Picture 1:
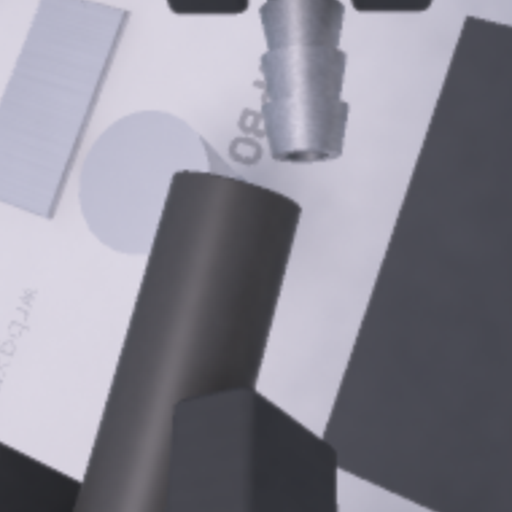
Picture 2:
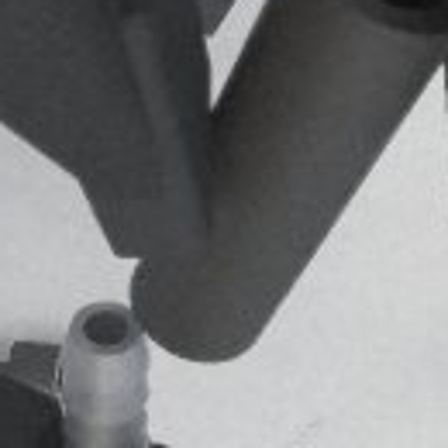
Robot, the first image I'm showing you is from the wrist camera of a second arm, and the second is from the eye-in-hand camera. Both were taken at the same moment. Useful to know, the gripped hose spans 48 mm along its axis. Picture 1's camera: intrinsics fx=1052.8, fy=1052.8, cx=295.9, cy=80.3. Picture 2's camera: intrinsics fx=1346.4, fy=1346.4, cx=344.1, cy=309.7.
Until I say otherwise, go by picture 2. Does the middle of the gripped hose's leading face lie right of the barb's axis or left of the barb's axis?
Right
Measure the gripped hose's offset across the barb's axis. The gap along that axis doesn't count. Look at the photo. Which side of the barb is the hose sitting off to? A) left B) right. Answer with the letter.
B
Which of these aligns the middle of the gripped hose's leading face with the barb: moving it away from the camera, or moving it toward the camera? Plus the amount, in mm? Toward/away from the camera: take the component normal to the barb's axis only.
1.7 mm toward
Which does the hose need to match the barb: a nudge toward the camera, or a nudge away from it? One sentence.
It needs a nudge toward the camera.
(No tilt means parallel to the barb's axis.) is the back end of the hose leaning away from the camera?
no
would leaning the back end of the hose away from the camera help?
yes
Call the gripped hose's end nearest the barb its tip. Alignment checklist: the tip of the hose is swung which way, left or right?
left
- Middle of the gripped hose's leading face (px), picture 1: (238, 190)
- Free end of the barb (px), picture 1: (306, 156)
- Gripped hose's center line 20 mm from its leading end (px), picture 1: (184, 382)
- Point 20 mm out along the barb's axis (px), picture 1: (313, 362)
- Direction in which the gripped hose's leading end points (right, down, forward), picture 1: [0.25, -0.93, 0.26]
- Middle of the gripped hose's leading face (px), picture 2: (197, 303)
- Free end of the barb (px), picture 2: (105, 328)
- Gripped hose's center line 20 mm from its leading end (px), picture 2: (264, 185)
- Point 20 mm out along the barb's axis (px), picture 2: (105, 182)
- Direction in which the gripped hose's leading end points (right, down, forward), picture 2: [-0.38, 0.51, 0.77]
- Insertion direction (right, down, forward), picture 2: [-0.13, 0.65, 0.75]
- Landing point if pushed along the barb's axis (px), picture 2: (196, 318)
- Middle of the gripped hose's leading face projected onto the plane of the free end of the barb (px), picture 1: (237, 167)
